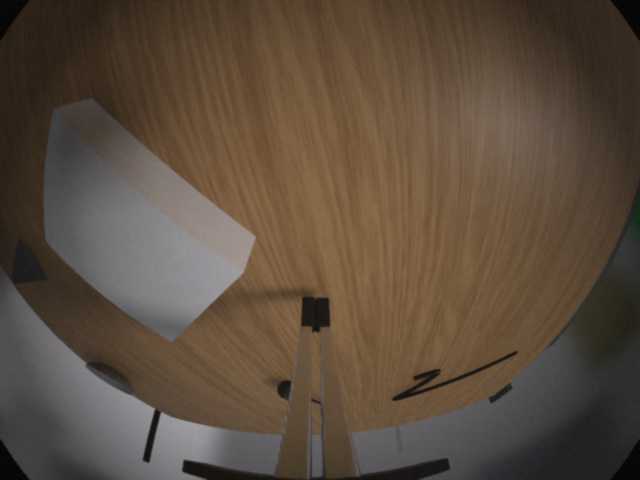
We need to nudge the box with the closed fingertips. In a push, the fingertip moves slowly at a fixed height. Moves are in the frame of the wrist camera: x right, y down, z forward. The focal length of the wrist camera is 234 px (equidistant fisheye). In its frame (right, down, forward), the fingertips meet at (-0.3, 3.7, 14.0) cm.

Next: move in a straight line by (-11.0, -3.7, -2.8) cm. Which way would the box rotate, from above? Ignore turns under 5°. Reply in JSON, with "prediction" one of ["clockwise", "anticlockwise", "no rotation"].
{"prediction": "no rotation"}

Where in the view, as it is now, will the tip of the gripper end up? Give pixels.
(134, 239)
